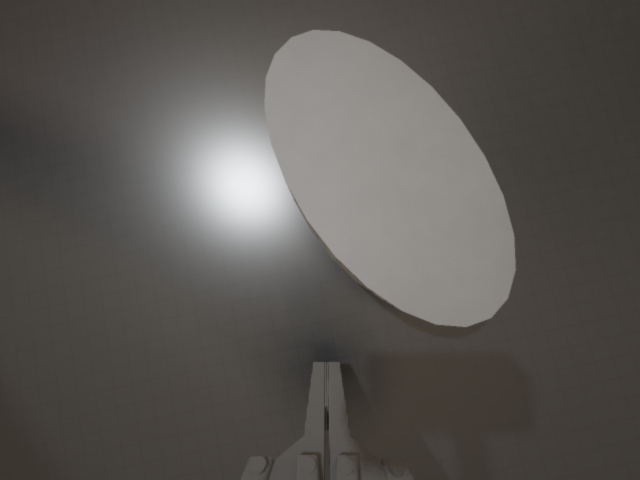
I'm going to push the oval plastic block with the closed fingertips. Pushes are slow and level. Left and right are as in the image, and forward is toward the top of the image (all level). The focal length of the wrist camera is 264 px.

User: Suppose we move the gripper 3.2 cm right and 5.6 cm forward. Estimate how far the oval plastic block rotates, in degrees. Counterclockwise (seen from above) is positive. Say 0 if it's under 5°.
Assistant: 13

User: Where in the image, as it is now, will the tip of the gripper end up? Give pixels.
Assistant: (392, 254)

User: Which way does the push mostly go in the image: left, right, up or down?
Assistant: up

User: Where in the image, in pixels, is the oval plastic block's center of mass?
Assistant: (376, 183)
